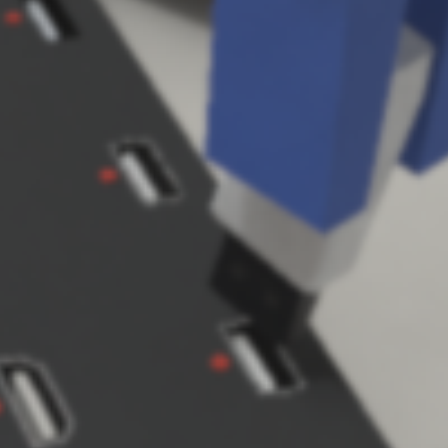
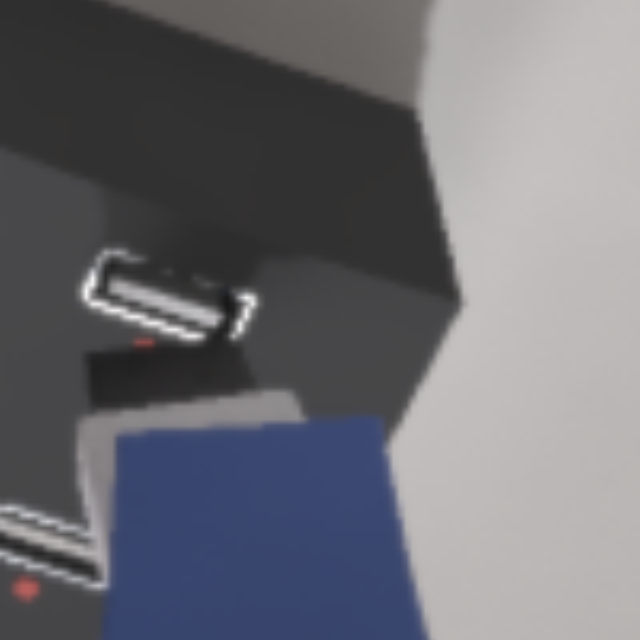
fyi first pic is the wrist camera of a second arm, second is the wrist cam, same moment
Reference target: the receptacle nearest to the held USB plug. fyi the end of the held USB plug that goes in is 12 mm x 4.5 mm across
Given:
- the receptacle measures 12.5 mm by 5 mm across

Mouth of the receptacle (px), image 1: x=261, y=356
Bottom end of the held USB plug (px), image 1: x=255, y=310
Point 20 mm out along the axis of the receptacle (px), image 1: x=282, y=224
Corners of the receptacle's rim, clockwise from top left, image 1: x=221, y=327, x=260, y=319, x=302, y=386, x=263, y=394
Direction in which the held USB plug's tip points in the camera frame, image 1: [-0.16, 0.67, 0.73]
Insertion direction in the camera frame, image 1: [-0.04, 0.77, 0.64]
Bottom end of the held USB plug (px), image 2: x=161, y=365
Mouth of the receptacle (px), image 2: x=168, y=299
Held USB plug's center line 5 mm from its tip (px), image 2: x=172, y=396
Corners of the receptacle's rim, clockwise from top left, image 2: x=107, y=251, x=251, y=299, x=228, y=346, x=85, y=298
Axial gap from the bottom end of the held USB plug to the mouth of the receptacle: 7.8 mm
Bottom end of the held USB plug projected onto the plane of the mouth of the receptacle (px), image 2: x=163, y=317
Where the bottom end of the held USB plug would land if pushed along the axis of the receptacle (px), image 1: x=248, y=361
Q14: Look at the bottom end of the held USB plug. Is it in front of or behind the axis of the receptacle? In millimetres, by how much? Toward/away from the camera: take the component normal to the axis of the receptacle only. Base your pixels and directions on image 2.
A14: 1.8 mm behind
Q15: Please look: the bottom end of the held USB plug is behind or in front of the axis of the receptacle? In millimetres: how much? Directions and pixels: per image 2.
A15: 1.8 mm behind
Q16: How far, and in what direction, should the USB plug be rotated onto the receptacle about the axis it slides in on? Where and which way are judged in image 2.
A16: 25 degrees clockwise
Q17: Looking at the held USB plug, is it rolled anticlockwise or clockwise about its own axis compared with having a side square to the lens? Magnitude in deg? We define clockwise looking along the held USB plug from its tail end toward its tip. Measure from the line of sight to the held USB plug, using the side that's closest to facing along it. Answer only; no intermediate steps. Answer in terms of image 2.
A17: 11 degrees clockwise
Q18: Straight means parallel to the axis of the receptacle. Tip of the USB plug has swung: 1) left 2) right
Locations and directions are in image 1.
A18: 1
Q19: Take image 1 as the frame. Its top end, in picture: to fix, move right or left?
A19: left
